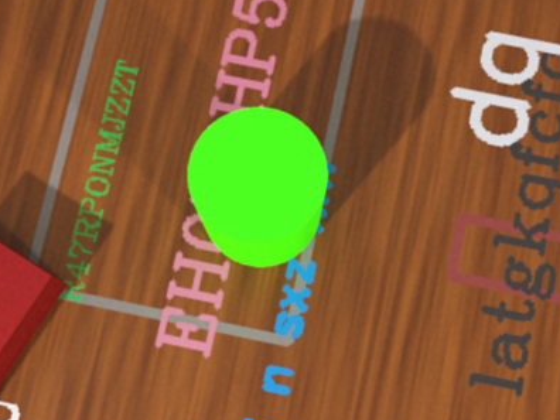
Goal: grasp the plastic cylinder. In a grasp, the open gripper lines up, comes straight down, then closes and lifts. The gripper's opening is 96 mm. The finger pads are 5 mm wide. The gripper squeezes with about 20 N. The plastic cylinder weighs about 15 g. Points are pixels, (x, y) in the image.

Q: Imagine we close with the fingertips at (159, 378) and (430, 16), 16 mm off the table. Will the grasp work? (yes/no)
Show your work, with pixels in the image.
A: Way in: clear.
The fingers overlap it by 12 mm from their tips.
Width at the pads: 26 mm
Once gripped, the pads press on it about 15° from head-on.
Weight: about 15 g
Center of mass: (259, 192), 7 mm horizontally from the middle of where it's gripped
The pads can hold that.
Answer: yes
